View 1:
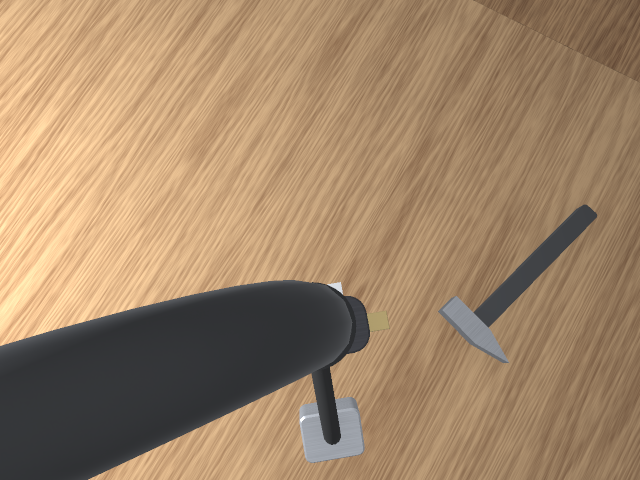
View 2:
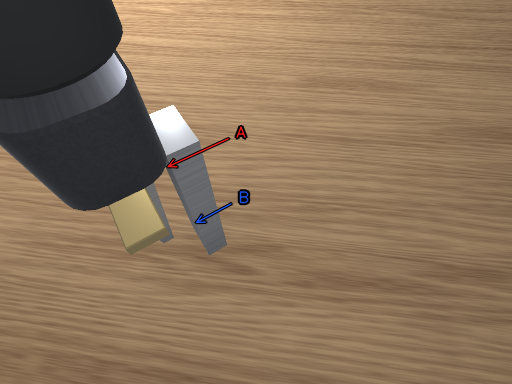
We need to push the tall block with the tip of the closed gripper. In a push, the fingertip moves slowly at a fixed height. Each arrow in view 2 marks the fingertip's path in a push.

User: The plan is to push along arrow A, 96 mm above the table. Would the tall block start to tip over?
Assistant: Yes.
